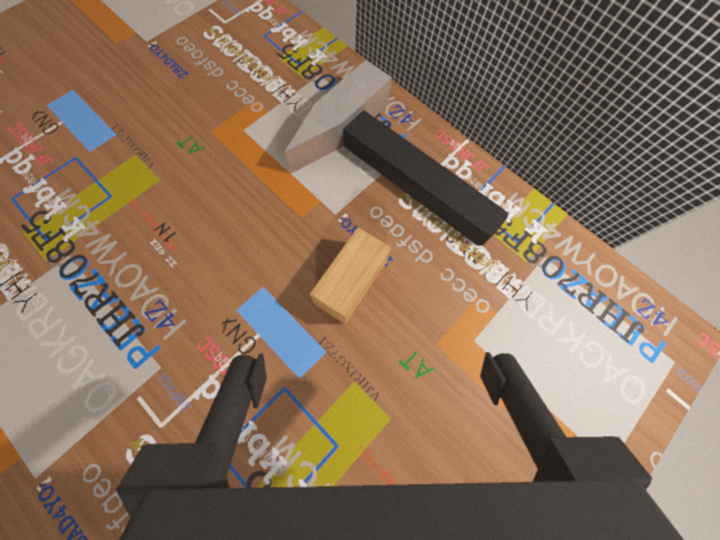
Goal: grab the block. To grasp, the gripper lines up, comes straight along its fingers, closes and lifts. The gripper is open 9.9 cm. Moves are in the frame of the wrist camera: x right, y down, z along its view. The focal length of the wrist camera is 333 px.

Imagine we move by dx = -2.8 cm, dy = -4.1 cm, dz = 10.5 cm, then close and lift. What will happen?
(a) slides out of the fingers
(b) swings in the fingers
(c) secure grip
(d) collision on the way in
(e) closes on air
c

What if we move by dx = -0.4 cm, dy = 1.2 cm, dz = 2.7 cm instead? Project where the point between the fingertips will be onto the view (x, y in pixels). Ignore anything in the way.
(364, 373)

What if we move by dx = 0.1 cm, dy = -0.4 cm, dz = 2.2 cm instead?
(374, 344)

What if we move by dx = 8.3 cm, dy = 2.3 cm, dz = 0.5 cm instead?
(549, 409)

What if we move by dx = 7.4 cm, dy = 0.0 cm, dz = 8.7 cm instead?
(472, 330)
